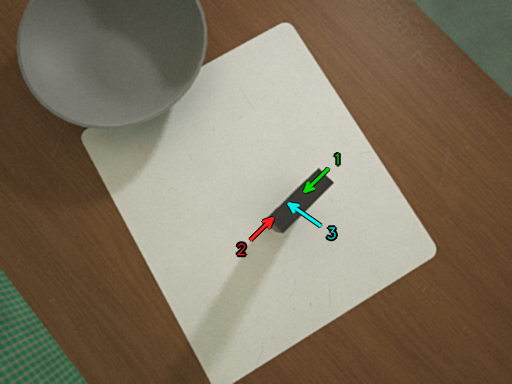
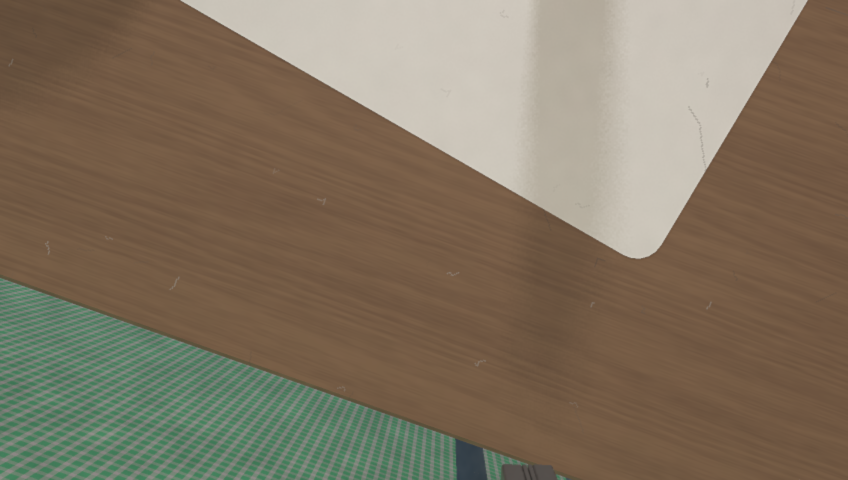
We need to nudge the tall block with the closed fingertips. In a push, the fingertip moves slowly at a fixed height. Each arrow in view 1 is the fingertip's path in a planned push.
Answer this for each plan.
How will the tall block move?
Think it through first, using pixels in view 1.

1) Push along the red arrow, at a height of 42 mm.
Center of mass: (293, 204)
Path: (251, 239) to (272, 218)
Looking along the push, its line passes 4 mm left of the center of mass.
That leaves almost no lever to turn it.
Answer: It slides along with almost no turn.
